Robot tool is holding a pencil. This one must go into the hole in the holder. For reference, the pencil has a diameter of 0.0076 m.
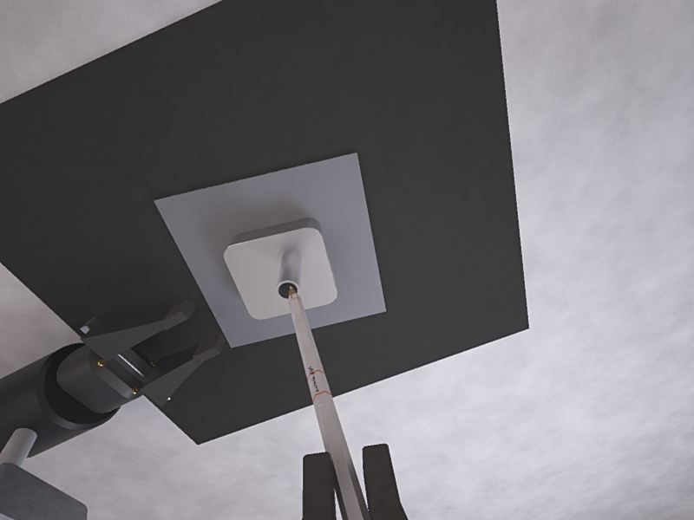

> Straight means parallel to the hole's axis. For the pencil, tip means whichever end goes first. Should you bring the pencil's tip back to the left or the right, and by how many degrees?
The right, 12°
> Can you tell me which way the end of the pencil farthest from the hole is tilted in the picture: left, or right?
Right
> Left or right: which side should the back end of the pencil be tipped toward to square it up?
Left
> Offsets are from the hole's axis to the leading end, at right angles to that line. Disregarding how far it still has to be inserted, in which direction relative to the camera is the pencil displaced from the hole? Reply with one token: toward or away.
toward
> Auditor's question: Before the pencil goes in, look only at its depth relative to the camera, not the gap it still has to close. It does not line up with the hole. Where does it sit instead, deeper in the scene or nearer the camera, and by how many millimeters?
Nearer the camera, 3.8 mm
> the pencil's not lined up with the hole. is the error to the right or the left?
to the right
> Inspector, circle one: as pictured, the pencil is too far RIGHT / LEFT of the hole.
Right
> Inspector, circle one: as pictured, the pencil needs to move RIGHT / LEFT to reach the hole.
Left
